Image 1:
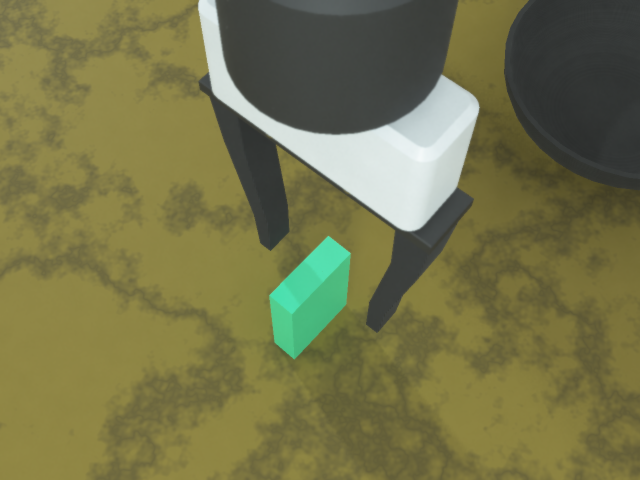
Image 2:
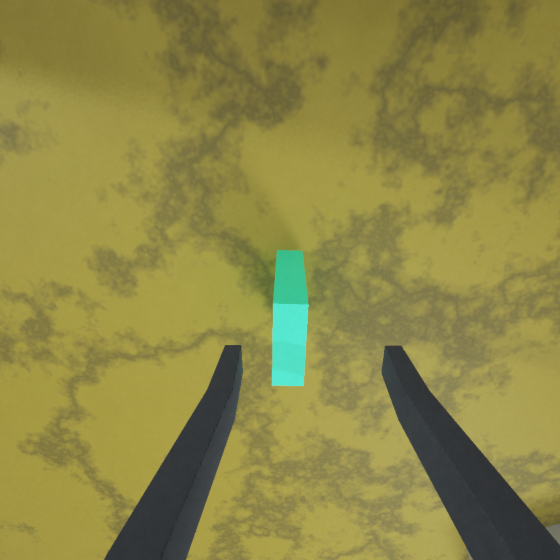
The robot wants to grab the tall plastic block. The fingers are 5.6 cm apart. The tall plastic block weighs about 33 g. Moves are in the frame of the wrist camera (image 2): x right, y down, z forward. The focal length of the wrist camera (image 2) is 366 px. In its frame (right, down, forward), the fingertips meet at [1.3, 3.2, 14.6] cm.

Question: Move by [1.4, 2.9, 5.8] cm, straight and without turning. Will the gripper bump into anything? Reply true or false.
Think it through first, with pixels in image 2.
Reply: Path of the gripper's tip: [312, 359] to [328, 388]
Height above the table: 7.2 cm to 3.1 cm
Nothing is in the way.
Answer: false

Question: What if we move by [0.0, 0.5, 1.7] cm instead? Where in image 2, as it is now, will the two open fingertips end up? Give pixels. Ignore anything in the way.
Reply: [246, 362] and [372, 363]

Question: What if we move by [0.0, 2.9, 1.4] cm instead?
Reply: [245, 417] and [373, 418]

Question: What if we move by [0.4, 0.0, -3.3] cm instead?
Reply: [244, 382] and [426, 382]

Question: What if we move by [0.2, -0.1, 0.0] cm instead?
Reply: [247, 357] and [387, 357]

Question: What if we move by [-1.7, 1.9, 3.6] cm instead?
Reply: [215, 381] and [327, 381]

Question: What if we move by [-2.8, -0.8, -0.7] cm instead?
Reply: [166, 342] and [313, 343]

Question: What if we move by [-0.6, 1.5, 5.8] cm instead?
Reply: [243, 363] and [343, 363]

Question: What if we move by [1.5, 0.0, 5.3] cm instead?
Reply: [279, 338] and [382, 338]
